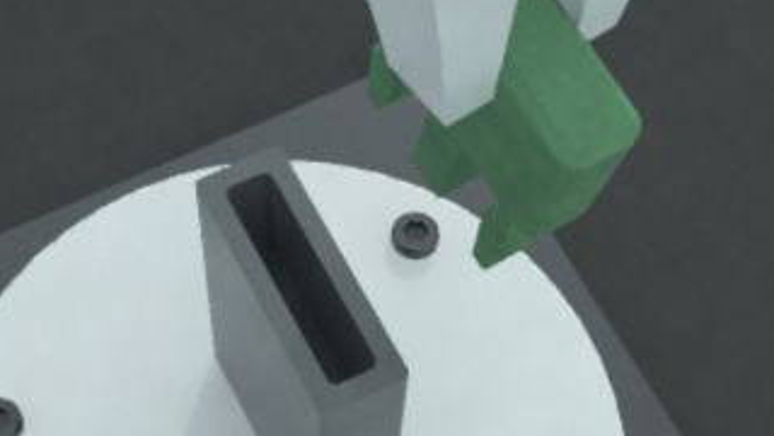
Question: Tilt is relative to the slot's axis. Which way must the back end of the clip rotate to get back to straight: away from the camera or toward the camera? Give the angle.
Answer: Away from the camera, 8°
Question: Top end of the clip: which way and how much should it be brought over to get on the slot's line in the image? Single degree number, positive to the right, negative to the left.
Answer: -6°
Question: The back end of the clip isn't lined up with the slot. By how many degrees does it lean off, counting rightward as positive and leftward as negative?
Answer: +6°
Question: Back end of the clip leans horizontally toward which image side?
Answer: Right
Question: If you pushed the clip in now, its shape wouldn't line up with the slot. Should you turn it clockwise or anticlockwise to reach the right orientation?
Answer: Turn it clockwise.
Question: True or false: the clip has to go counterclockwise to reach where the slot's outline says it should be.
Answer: False.
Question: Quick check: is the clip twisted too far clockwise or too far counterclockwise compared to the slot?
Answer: counterclockwise
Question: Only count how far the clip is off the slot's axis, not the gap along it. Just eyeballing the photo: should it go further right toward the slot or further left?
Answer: It should go further left.
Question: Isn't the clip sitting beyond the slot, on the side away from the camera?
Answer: Yes
